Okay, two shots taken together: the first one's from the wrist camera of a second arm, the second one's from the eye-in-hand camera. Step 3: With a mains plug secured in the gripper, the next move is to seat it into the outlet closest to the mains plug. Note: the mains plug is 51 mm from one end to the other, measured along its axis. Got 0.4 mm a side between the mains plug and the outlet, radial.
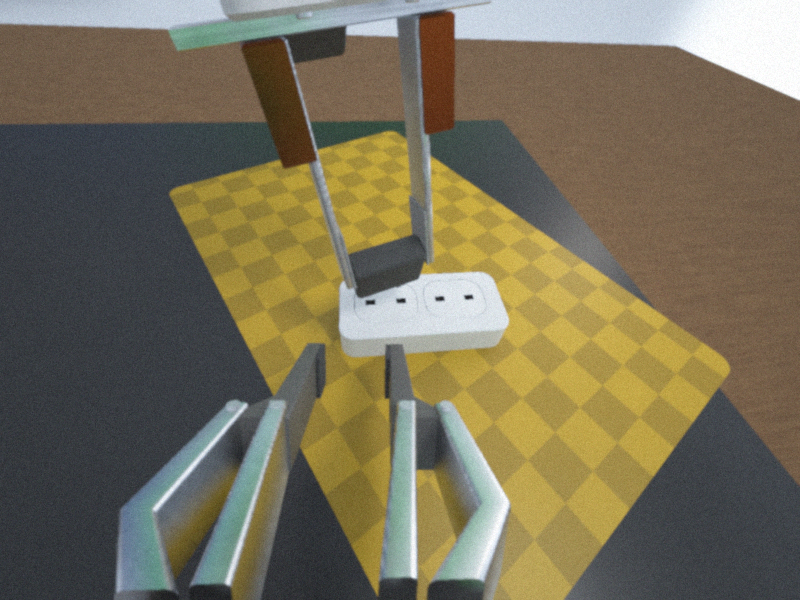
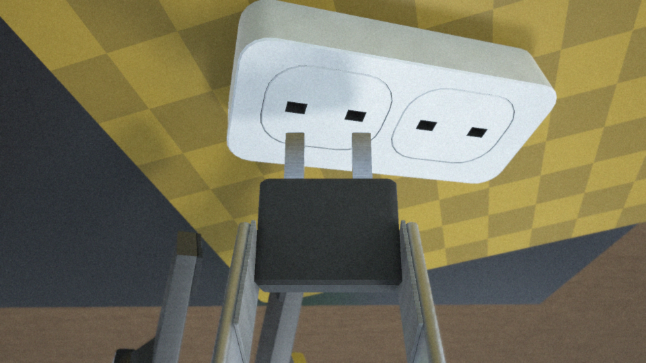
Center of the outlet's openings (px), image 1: (385, 301)
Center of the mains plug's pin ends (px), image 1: (384, 289)
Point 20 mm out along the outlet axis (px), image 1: (386, 283)
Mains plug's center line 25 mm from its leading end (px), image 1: (386, 274)
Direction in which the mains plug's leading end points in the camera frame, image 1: [-0.08, 0.36, 0.93]
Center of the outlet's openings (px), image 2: (326, 112)
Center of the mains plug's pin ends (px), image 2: (328, 134)
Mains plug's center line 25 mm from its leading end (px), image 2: (328, 204)
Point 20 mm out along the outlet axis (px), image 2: (332, 152)
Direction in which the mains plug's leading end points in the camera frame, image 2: [0.00, -0.93, 0.37]
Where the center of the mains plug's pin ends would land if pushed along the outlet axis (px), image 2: (324, 110)
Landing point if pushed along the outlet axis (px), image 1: (384, 300)
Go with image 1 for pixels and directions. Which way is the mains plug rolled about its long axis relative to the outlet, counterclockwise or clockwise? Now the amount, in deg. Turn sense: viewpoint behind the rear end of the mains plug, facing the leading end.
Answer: 16° counterclockwise
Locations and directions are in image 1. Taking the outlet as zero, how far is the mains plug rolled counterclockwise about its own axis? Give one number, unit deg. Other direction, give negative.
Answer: 16
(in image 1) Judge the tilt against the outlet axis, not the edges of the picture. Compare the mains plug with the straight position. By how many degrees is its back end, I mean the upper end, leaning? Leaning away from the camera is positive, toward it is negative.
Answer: -19°
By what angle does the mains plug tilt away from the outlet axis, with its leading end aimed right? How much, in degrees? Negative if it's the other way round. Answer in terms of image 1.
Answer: -1
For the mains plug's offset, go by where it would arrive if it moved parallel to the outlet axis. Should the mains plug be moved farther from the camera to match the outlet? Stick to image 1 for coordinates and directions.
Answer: No
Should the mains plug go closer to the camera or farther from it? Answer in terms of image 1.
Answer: Closer
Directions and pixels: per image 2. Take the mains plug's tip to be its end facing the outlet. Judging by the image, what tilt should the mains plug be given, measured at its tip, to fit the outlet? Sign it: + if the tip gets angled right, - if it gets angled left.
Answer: -8°
